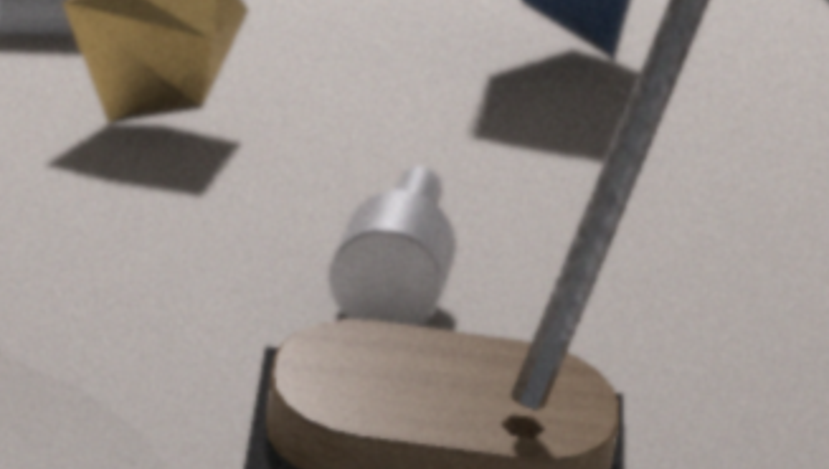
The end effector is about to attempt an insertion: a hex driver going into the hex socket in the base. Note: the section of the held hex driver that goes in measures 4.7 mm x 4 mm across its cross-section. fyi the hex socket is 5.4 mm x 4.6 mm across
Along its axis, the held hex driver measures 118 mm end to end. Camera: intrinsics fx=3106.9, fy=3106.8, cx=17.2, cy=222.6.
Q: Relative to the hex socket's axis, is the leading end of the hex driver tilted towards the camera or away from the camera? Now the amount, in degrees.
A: towards, 16°
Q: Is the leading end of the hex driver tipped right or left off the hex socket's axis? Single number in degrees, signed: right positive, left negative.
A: -12
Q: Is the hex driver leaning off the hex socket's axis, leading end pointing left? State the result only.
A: yes
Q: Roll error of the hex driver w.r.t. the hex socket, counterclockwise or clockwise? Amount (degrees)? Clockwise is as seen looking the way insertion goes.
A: Hard to tell from this view: somewhere between 4° clockwise and 27° counterclockwise. I'd look again from closer, or from another side.
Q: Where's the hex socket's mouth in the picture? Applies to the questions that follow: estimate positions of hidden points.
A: (522, 426)
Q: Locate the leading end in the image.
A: (526, 403)
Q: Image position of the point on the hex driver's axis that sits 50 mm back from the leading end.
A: (673, 38)
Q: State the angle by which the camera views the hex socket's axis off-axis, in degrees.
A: 58°
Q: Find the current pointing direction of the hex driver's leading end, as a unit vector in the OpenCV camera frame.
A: [-0.32, 0.91, 0.27]
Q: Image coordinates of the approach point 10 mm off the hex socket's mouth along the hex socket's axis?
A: (533, 360)
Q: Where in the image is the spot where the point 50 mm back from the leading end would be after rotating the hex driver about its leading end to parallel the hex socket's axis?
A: (584, 51)
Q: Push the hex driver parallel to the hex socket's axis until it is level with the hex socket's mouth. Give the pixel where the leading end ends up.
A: (522, 426)
